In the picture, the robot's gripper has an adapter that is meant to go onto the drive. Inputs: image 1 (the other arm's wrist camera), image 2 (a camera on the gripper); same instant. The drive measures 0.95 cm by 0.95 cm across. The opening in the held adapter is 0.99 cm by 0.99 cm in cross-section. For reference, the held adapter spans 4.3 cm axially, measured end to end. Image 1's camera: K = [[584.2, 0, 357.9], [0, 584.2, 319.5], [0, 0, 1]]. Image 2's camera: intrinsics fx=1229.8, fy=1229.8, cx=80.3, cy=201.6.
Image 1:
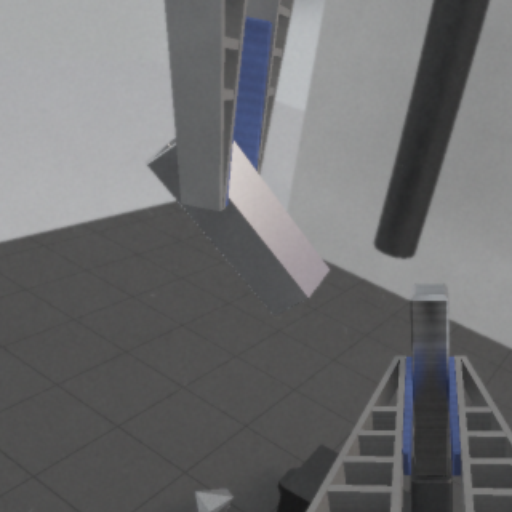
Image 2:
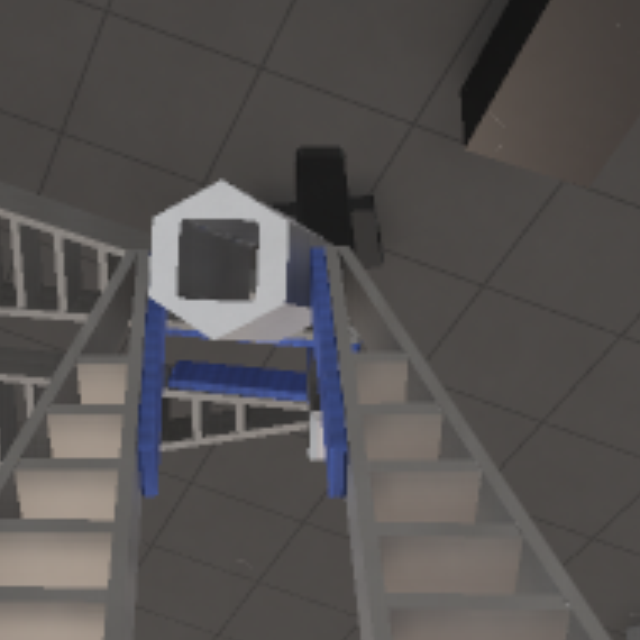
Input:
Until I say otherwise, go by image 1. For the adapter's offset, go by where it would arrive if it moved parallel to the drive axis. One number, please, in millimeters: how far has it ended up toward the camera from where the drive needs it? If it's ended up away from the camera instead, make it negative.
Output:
+5.3 mm
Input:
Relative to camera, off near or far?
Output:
Near
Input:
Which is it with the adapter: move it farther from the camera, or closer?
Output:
Move it farther from the camera, 5.3 mm.
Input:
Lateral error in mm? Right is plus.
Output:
-32.6 mm
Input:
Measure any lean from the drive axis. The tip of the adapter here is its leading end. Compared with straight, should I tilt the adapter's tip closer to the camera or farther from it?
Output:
Closer to the camera.
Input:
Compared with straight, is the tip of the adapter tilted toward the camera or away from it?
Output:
The tip is tilted 8° away from the camera.
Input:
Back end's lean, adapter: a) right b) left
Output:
b
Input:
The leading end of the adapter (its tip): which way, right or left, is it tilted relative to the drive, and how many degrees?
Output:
Right, 29°
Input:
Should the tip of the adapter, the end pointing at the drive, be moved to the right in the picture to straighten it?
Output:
No
